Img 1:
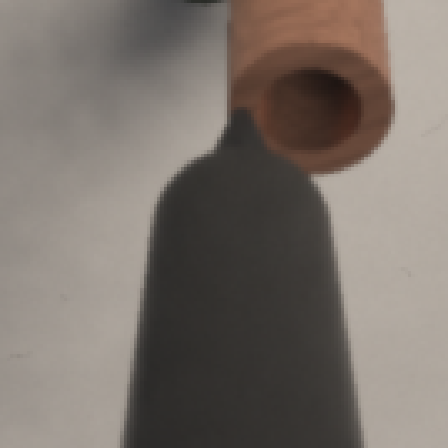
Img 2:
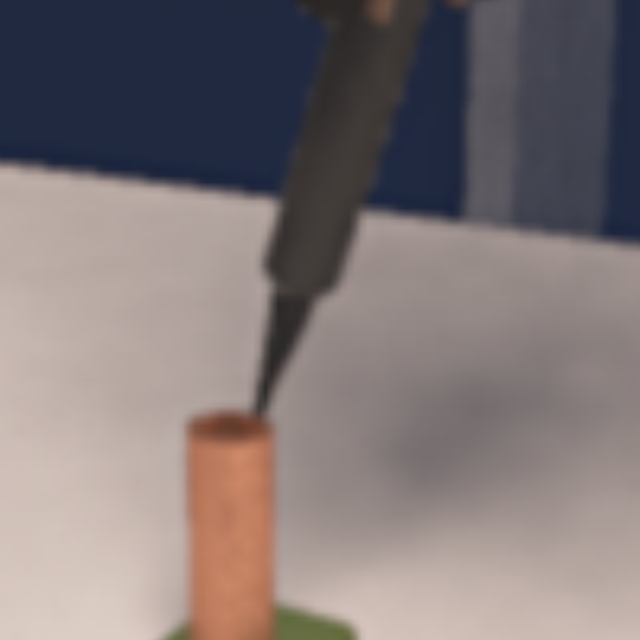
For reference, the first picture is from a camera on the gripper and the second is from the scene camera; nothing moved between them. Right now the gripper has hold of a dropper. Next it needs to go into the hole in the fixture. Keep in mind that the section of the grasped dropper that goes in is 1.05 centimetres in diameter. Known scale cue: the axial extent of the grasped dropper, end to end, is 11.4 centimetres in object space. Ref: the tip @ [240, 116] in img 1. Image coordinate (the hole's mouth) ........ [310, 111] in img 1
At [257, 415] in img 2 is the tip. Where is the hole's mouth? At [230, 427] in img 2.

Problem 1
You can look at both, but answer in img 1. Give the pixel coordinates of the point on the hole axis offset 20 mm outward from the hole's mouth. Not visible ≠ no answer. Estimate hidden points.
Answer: [315, 236]
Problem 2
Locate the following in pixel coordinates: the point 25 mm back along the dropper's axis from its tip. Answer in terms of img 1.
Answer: [241, 189]
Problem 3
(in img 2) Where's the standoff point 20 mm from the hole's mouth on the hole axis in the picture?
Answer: [229, 333]
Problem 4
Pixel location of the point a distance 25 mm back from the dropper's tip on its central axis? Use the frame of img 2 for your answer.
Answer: [286, 321]
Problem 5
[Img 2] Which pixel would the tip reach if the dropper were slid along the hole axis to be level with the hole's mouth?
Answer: [257, 418]
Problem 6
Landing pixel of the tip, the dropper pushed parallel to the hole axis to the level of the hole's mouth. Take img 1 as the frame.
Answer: [240, 113]
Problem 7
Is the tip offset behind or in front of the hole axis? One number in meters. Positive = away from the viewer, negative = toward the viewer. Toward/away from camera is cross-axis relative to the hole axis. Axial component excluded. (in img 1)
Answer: 0.0002
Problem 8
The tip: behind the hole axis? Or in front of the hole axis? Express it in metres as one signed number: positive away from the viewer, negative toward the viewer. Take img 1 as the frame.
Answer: 0.0002
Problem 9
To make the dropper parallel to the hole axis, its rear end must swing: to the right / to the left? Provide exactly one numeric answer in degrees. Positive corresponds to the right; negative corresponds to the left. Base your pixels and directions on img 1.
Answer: -1
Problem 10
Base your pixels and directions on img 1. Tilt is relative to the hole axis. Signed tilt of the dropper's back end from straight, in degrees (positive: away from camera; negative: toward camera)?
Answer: -22°
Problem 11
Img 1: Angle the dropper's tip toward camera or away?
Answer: toward
